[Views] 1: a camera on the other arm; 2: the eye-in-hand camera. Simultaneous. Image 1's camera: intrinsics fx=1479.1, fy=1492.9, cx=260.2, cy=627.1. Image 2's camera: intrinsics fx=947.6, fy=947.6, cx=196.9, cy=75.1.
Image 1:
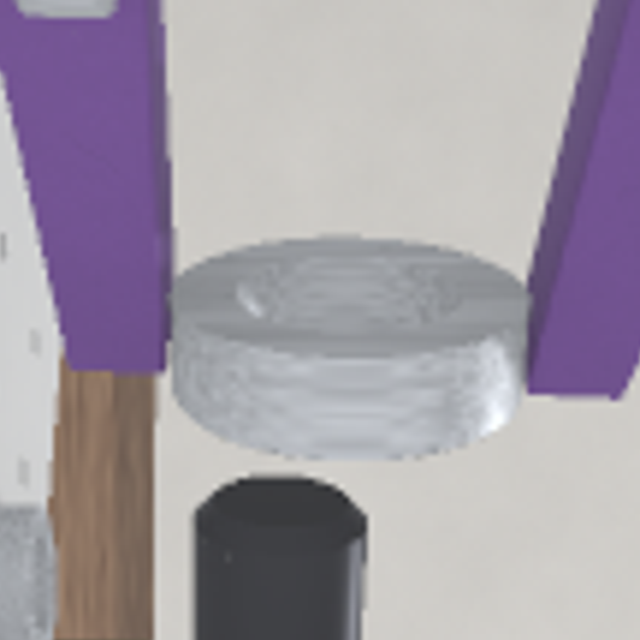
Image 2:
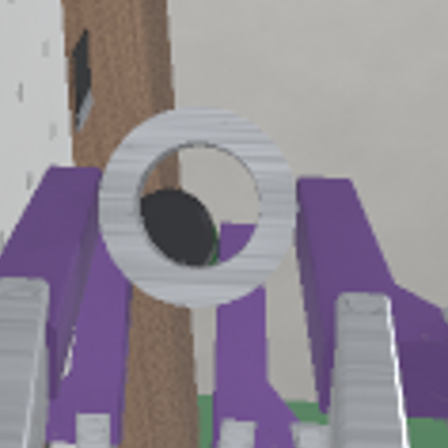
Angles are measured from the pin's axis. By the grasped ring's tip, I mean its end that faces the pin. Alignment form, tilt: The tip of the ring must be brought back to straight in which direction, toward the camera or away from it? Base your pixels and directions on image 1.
The tip must be brought back 4° toward the camera.
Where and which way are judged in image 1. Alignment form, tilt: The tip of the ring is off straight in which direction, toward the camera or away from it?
The tip is off straight by 4° away from the camera.
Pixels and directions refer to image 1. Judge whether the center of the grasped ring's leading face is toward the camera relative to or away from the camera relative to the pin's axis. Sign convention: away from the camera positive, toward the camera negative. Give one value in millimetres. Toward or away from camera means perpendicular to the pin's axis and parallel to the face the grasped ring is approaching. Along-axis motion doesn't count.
4.5
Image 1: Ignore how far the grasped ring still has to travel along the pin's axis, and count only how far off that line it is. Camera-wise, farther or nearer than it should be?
Farther
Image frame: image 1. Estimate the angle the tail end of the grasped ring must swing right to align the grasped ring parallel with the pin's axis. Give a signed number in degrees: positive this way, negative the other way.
1
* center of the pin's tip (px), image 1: (281, 500)
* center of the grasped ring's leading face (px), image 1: (346, 388)
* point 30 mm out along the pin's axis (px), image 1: (292, 185)
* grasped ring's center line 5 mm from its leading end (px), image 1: (347, 339)
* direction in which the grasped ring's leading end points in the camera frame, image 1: [0.00, 0.85, 0.52]
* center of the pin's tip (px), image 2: (168, 233)
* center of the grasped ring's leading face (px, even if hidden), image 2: (199, 206)
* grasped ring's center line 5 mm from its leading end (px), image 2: (198, 205)
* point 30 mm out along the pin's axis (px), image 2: (159, 220)
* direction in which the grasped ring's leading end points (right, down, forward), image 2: [0.05, 0.15, 0.99]
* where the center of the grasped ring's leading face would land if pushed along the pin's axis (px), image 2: (200, 211)
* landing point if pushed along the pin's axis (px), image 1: (340, 485)
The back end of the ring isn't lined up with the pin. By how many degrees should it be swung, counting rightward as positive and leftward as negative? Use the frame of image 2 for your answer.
+2°
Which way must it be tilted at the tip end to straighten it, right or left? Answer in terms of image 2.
left
